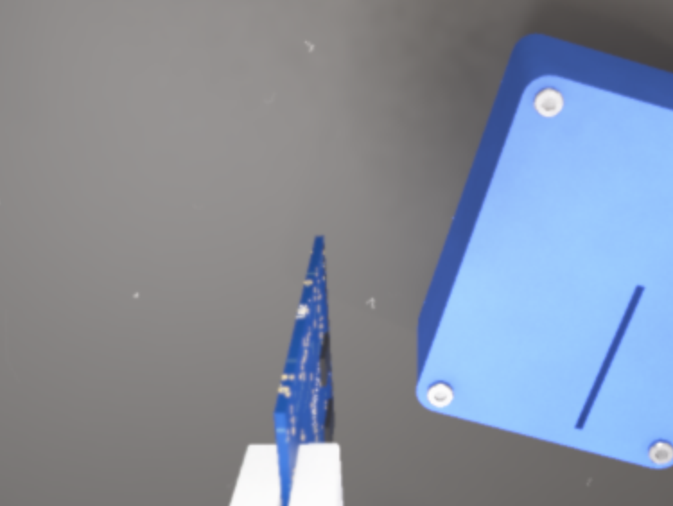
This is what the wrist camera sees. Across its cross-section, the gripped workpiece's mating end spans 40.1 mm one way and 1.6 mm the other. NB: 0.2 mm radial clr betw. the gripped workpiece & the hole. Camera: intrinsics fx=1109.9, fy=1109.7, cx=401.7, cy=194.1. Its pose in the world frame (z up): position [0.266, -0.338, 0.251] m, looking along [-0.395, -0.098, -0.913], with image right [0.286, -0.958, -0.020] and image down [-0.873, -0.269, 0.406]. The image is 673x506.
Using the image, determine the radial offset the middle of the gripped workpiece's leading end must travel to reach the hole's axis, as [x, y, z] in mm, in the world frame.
[-8.1, -67.0, 0.0]
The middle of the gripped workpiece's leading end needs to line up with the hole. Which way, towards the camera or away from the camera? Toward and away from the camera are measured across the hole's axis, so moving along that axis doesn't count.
away
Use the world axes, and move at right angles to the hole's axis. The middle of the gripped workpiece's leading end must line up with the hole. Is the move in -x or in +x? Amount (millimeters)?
-x, 8 mm
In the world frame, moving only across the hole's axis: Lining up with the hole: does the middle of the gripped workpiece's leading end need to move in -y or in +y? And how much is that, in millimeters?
-y, 67 mm
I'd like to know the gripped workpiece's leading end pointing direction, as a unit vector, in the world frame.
[-0.06, -0.02, -1.00]
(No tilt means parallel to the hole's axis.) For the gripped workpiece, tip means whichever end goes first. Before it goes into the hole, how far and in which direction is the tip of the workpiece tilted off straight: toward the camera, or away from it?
4° away from the camera
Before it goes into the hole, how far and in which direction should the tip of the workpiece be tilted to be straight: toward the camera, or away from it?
4° toward the camera
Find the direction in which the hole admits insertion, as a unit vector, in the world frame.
[0.00, 0.00, -1.00]
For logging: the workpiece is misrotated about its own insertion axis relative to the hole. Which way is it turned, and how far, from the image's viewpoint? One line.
counterclockwise 18 degrees
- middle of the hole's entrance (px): (608, 359)
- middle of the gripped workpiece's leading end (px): (325, 330)
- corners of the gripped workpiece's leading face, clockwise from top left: (315, 235), (324, 235), (334, 418), (326, 419)
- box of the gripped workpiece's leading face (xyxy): [315, 235, 334, 419]
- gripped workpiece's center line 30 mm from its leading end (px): (311, 412)
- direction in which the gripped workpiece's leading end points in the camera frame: [0.02, -0.35, 0.94]
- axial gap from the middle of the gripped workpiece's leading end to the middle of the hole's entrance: 33 mm
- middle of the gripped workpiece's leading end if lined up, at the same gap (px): (632, 447)
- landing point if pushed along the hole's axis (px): (337, 253)
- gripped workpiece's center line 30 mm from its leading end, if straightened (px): (310, 421)
